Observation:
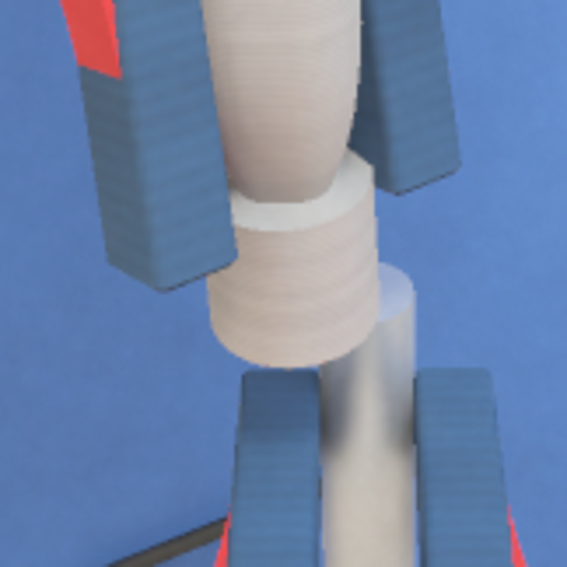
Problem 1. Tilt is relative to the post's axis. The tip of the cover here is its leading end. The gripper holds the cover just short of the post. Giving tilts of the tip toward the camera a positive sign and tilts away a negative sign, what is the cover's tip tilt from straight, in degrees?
-2°

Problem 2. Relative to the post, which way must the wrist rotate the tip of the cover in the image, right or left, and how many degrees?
Left, 2 degrees

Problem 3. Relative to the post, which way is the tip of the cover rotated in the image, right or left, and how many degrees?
Right, 2 degrees

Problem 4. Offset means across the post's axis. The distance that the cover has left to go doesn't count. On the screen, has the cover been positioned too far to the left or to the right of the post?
It has been positioned too far to the left.

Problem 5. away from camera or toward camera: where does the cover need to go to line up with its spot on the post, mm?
away from camera, 10.9 mm
